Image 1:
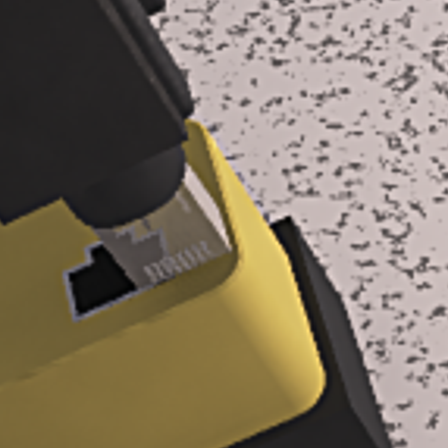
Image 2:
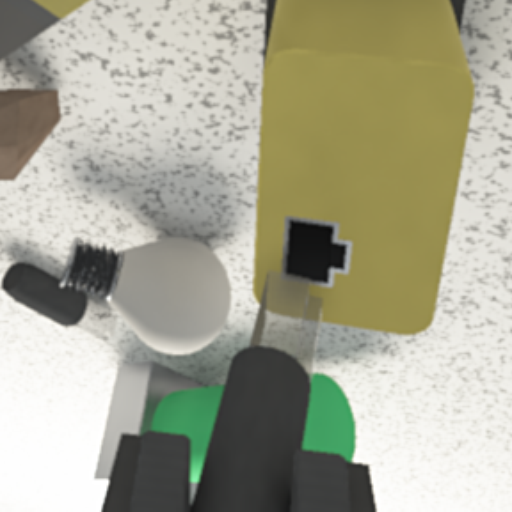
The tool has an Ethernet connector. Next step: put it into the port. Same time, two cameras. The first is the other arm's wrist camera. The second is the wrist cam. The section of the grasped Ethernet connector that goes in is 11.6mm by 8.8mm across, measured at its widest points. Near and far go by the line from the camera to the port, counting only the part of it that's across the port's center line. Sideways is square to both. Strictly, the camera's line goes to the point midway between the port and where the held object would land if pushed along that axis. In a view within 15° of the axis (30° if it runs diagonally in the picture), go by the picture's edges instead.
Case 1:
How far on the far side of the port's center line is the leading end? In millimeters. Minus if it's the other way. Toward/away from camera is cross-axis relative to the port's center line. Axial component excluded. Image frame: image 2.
8

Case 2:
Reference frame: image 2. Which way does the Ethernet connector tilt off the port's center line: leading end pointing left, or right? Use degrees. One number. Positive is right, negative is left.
5

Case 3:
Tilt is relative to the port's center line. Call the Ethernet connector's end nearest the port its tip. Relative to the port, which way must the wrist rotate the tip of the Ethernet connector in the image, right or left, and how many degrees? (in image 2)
Left, 5 degrees
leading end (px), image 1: (179, 250)
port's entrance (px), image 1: (118, 274)
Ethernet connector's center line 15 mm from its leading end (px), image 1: (129, 181)
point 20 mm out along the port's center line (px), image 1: (44, 172)
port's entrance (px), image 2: (309, 251)
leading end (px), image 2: (287, 300)
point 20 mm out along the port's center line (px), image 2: (302, 358)
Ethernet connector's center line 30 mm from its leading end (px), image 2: (248, 480)
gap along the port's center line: 2 mm
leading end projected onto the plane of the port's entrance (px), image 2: (288, 288)
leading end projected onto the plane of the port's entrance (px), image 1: (188, 262)

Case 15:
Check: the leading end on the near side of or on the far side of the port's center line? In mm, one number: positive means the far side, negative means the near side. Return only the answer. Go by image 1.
-5

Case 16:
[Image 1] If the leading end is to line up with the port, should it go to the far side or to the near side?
far side
